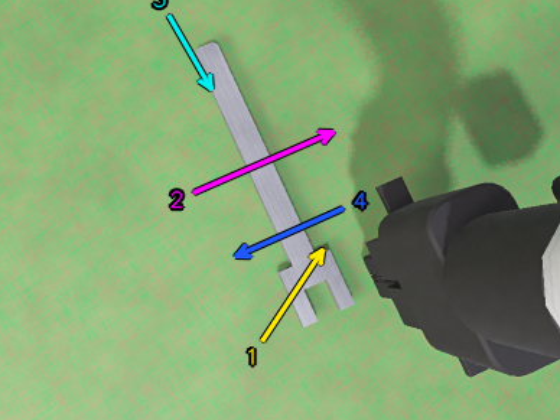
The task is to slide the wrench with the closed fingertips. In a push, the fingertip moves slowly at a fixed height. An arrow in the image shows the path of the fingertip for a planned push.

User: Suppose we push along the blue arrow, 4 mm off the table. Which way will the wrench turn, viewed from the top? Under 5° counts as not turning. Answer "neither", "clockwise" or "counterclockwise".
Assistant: clockwise
